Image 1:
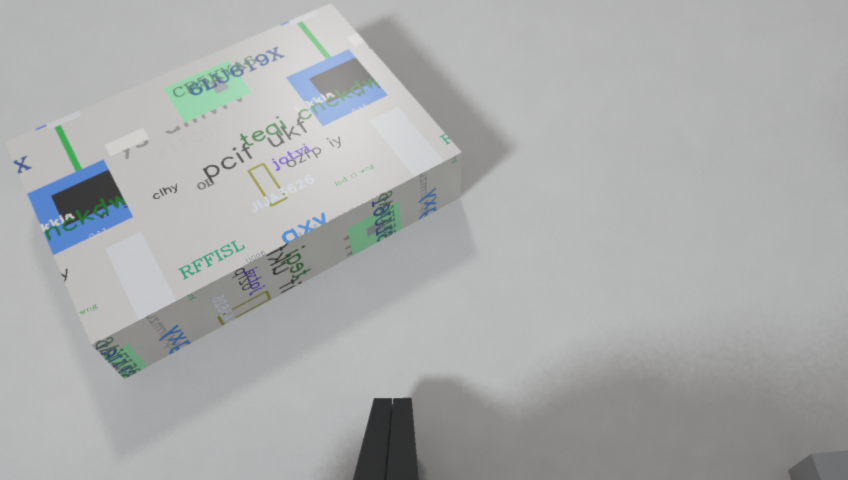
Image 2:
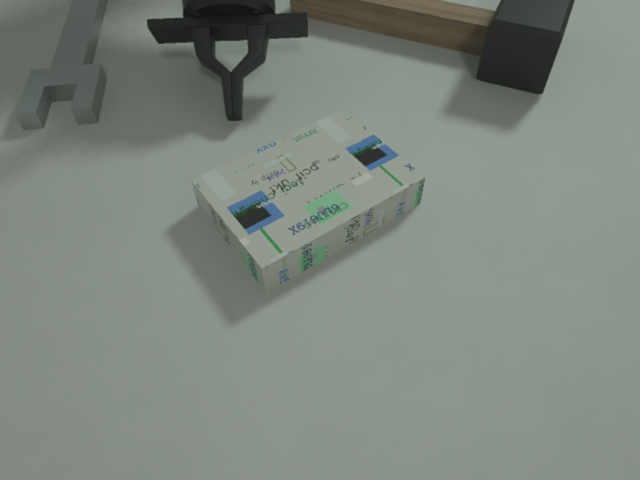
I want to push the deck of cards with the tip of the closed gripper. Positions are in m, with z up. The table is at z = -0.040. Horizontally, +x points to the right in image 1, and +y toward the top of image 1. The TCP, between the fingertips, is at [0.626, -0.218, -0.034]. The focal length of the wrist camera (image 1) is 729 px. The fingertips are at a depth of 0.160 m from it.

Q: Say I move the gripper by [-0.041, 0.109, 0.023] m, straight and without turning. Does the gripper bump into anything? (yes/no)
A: yes
